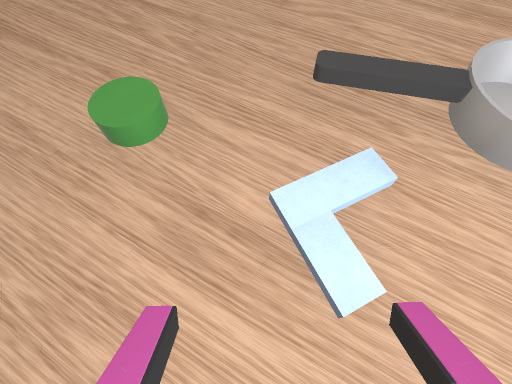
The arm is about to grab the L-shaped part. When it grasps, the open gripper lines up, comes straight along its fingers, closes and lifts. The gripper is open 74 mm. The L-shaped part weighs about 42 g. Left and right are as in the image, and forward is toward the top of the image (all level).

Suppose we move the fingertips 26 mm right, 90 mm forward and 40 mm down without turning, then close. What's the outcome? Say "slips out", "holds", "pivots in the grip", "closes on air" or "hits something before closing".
closes on air

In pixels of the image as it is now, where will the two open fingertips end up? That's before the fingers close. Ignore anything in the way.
(255, 165) and (370, 164)

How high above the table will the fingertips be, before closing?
31 mm
